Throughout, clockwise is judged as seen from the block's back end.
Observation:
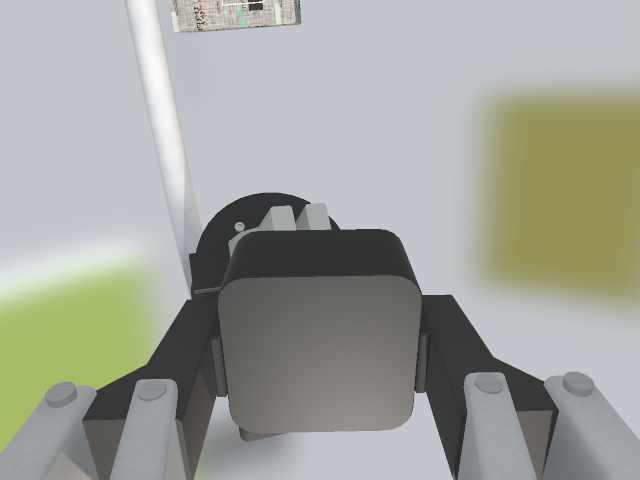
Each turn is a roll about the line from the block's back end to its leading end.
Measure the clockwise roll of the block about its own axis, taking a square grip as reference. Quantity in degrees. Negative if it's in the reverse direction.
0
